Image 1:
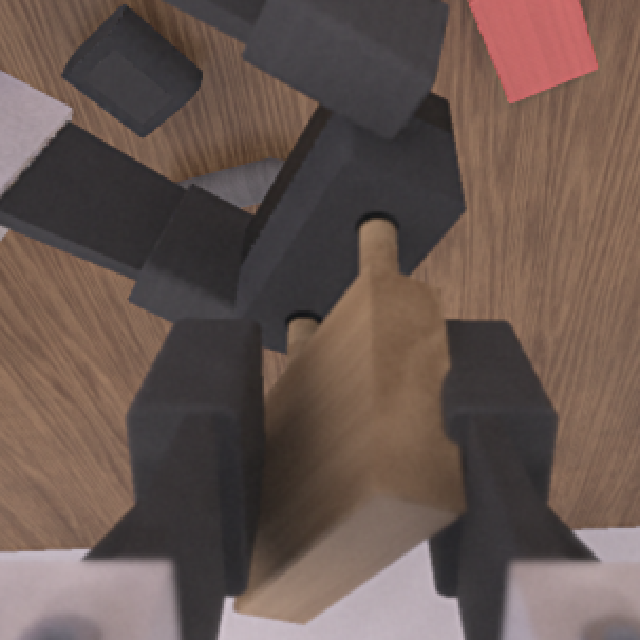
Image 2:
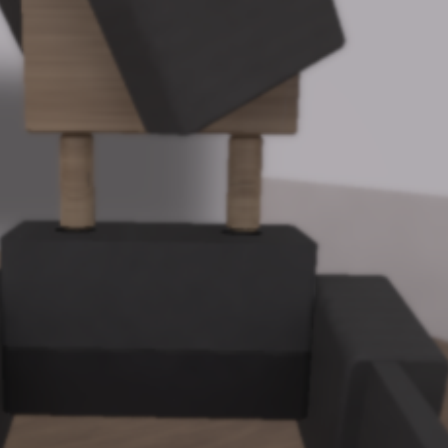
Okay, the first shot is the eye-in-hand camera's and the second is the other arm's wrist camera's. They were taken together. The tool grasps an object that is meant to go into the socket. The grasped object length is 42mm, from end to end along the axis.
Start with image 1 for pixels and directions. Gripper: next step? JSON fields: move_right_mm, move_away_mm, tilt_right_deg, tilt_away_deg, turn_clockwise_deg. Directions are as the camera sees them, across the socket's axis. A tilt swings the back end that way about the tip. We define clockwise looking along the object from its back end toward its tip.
{"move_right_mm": -0.1, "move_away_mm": -0.3, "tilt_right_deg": 0, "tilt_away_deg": 1, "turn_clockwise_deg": 0}
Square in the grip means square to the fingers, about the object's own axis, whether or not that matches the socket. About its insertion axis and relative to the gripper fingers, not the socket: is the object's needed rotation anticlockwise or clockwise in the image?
anticlockwise
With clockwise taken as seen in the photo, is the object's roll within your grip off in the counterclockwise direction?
No
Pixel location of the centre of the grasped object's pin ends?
(338, 280)
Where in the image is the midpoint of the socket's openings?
(338, 278)
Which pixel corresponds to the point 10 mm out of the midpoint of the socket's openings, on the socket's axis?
(337, 332)
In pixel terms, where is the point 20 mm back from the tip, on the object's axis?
(337, 397)
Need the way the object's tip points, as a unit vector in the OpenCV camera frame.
[0.00, -0.73, 0.68]
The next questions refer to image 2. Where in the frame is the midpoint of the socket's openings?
(158, 231)
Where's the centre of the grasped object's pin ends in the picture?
(160, 229)
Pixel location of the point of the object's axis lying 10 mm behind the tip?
(161, 156)
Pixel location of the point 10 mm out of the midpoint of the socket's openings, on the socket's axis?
(159, 158)
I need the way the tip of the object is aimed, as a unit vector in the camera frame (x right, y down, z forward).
[-0.01, 0.98, 0.19]
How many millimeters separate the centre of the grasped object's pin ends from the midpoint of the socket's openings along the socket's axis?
0 mm
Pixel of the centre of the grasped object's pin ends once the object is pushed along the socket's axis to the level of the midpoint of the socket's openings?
(160, 230)
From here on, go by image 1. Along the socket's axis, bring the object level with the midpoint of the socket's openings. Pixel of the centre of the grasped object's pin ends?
(338, 279)
